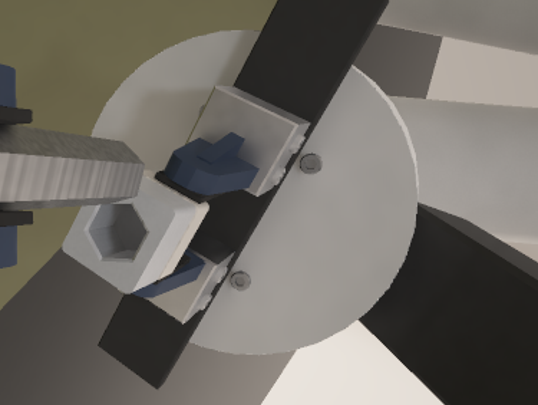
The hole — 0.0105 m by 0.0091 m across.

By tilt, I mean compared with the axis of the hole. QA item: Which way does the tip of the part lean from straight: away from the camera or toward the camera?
The tip leans 1.8° toward the camera.
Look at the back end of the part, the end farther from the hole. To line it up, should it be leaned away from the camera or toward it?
Toward it
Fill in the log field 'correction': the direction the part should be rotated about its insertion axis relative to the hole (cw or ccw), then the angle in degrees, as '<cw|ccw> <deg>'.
cw 14.2
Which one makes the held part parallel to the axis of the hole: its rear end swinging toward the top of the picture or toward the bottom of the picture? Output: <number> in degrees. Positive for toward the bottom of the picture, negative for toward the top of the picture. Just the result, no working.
1.3
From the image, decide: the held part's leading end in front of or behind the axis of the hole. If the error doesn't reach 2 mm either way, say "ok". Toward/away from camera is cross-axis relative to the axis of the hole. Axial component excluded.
in front
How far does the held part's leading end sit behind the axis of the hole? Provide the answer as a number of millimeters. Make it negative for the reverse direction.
-4
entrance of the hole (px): [115, 231]
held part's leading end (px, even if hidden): [117, 173]
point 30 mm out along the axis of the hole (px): [24, 251]
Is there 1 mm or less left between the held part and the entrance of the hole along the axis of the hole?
no
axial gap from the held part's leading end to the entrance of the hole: 6 mm
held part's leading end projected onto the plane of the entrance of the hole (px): [131, 173]
